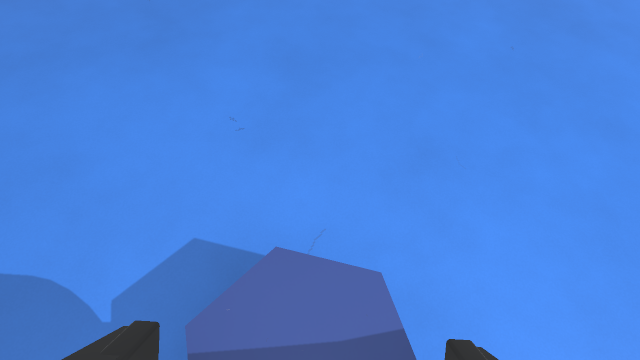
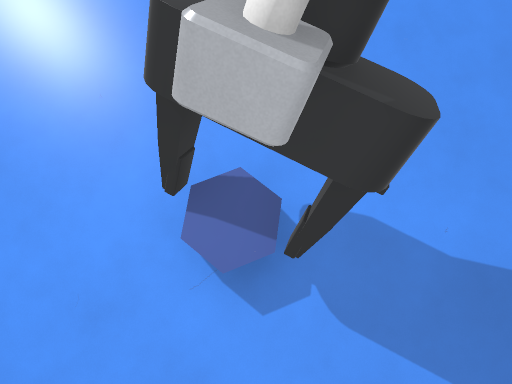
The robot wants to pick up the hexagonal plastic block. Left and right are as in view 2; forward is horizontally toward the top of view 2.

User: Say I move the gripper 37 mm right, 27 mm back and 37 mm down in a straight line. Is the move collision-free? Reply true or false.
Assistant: false
